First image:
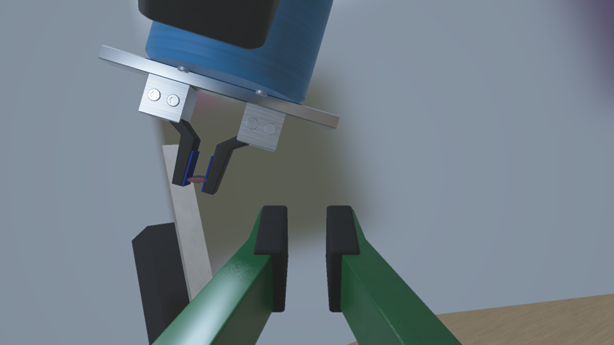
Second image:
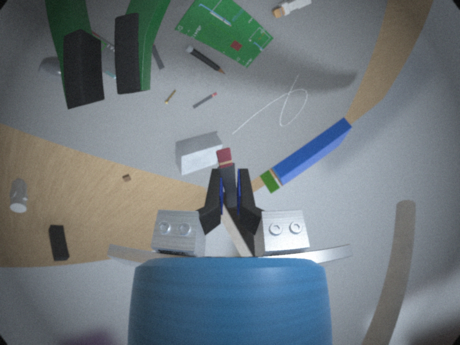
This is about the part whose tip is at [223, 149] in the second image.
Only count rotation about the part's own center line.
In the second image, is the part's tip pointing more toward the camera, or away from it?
toward
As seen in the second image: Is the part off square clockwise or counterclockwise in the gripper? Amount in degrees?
counterclockwise, 14°
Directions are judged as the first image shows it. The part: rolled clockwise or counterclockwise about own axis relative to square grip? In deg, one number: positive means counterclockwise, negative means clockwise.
14
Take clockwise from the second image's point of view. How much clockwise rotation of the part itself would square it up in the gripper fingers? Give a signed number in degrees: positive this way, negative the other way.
14
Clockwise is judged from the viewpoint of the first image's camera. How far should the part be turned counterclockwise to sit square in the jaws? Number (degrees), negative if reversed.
-14
